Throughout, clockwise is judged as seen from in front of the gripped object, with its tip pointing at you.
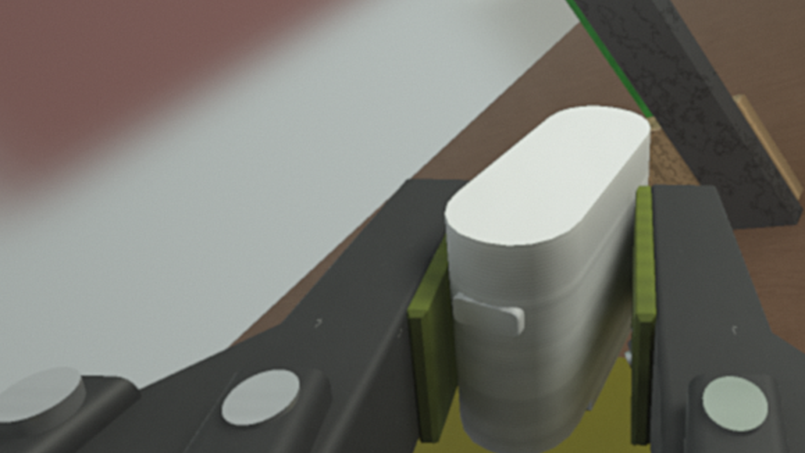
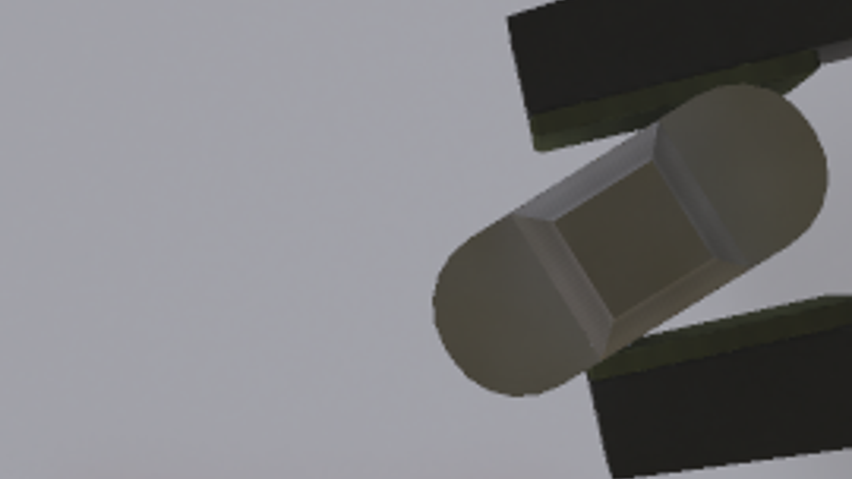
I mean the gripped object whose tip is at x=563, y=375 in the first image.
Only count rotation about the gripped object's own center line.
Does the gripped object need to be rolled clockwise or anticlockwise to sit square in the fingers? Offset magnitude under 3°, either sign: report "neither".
Clockwise

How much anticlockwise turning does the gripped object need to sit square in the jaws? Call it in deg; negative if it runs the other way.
-19

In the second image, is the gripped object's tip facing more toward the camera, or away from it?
Toward
